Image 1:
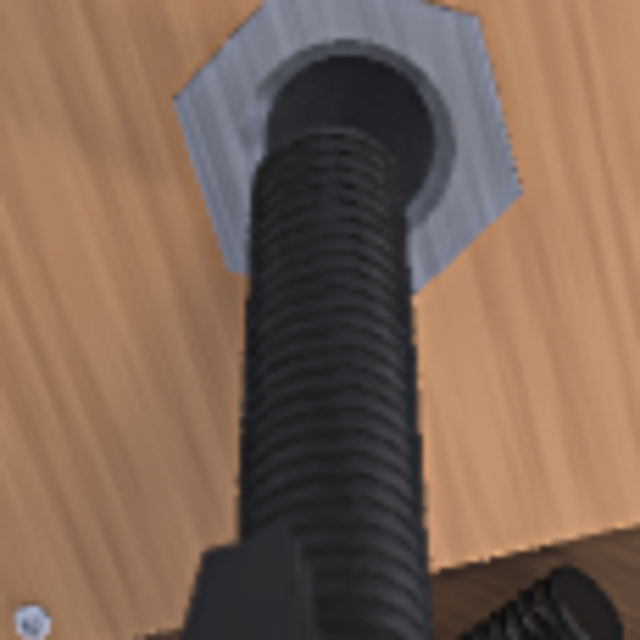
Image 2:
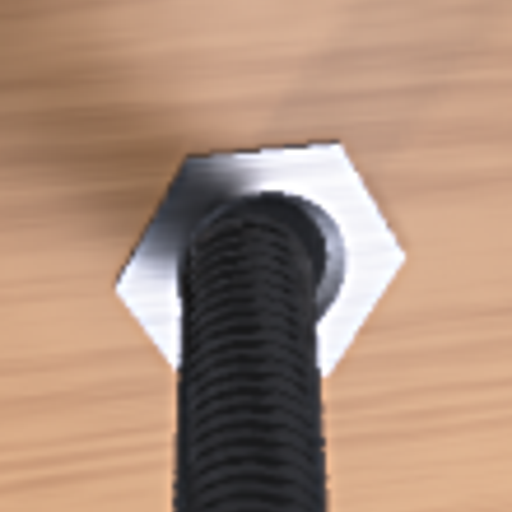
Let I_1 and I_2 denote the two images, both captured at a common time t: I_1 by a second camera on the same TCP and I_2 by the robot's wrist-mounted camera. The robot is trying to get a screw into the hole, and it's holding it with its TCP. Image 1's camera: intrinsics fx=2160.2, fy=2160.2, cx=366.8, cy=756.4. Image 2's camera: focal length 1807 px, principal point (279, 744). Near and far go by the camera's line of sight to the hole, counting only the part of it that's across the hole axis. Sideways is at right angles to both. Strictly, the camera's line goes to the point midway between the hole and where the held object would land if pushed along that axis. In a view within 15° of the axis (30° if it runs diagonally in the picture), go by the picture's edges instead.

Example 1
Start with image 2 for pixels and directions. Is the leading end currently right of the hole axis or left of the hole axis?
Left

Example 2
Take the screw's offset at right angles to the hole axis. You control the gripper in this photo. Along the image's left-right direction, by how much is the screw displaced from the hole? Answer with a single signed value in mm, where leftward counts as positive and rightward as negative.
+1 mm

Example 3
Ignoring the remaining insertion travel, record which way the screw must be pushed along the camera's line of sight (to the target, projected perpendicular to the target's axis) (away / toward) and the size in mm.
Away, 3 mm

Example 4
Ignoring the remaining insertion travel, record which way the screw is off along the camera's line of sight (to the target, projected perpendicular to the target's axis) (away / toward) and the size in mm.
Toward, 3 mm

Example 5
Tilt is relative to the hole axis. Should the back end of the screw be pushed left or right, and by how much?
Right, 11.8°
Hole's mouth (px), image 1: (348, 148)
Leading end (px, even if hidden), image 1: (328, 191)
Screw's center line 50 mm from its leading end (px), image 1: (331, 506)
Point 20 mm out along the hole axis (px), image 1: (336, 215)
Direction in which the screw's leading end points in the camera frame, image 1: [-0.02, -0.71, 0.70]
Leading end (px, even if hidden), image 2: (247, 270)
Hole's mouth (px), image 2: (262, 272)
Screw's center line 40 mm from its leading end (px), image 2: (250, 473)
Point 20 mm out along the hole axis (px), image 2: (302, 362)
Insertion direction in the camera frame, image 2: [-0.24, -0.69, 0.68]
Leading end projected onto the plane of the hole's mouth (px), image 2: (241, 255)
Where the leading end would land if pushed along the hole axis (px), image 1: (330, 180)

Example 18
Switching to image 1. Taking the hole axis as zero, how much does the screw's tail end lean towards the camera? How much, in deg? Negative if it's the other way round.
-11.2

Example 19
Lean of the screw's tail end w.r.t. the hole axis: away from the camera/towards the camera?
Away

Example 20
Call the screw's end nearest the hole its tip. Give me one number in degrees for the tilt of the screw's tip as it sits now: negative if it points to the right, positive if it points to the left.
+5.8°

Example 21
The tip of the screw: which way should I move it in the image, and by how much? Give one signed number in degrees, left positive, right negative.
-5.8°

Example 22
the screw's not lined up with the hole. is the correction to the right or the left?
to the right

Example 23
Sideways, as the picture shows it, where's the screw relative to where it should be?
Too far left
